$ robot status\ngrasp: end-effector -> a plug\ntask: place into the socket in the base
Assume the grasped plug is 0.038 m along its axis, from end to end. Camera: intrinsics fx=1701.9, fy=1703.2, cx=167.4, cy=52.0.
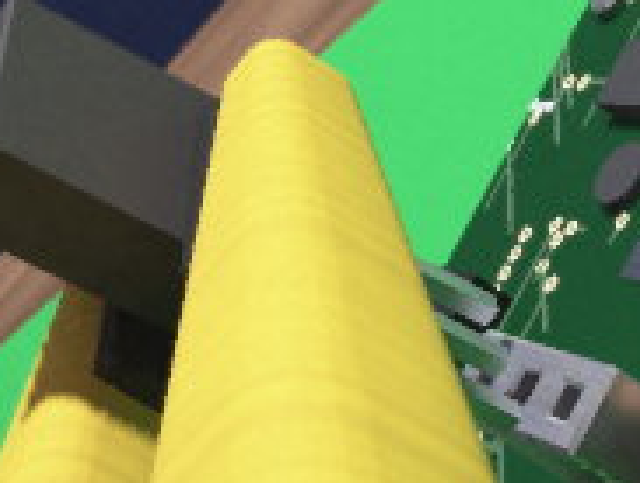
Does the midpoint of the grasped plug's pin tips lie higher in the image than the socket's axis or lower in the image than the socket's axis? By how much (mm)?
Higher, 0.5 mm
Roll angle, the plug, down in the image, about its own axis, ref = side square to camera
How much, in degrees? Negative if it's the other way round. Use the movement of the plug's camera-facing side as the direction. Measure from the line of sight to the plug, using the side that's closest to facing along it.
33
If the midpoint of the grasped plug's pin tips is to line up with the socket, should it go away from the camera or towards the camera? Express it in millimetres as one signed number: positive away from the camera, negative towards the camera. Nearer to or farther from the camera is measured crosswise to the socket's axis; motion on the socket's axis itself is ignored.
-0.5
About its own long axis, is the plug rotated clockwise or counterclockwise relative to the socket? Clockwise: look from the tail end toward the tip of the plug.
Clockwise
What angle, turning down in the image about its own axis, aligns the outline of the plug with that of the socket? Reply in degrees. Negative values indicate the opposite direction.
-37
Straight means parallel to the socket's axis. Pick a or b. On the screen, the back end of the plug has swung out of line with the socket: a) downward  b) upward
a
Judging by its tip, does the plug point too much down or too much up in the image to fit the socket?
up
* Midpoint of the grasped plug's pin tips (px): (500, 362)
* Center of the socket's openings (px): (522, 386)
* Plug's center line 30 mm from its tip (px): (97, 159)
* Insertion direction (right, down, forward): [0.81, 0.53, 0.25]
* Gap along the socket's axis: 1.9 mm
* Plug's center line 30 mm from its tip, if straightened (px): (119, 120)
